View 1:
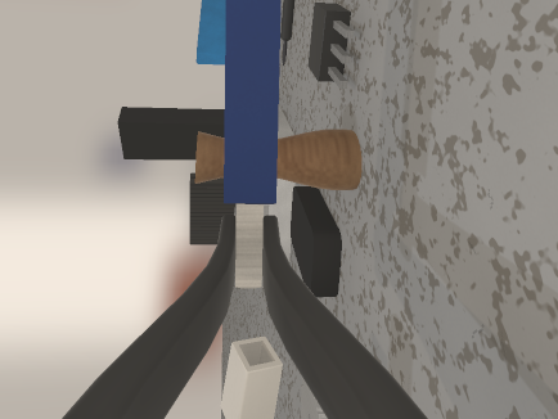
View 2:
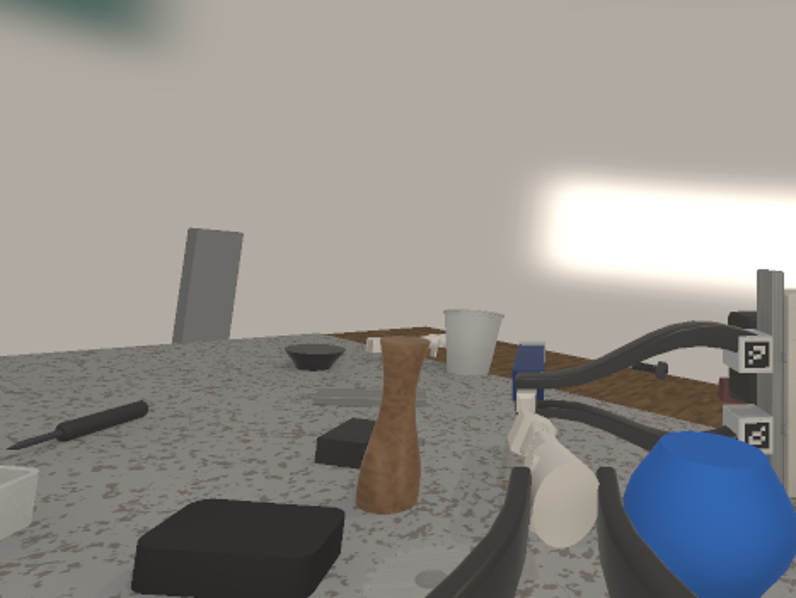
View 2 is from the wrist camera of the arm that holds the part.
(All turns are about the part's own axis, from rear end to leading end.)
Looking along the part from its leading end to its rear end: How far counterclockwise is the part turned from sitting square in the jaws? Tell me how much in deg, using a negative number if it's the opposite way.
24
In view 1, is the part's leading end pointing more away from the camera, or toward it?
toward
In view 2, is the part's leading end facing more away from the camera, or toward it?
away
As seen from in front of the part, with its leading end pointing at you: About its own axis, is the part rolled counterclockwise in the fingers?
yes
